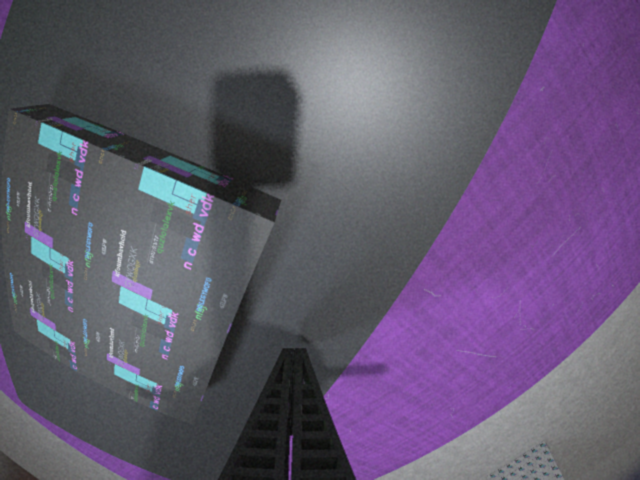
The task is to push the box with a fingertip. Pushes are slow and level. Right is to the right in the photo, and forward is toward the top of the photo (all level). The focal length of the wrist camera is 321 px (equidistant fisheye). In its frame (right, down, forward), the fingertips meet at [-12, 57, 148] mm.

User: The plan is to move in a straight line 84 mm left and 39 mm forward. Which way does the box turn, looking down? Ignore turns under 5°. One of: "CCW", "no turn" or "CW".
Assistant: no turn
